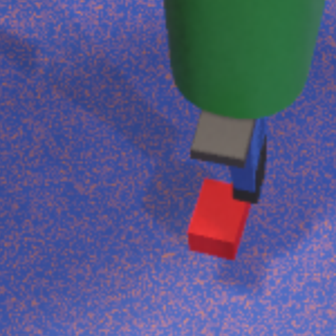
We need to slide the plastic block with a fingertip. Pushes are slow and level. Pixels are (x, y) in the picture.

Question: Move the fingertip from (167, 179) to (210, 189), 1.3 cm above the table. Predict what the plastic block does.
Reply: It slides, and turns clockwise by about 15° (seen from above).

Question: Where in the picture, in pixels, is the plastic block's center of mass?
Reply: (219, 219)
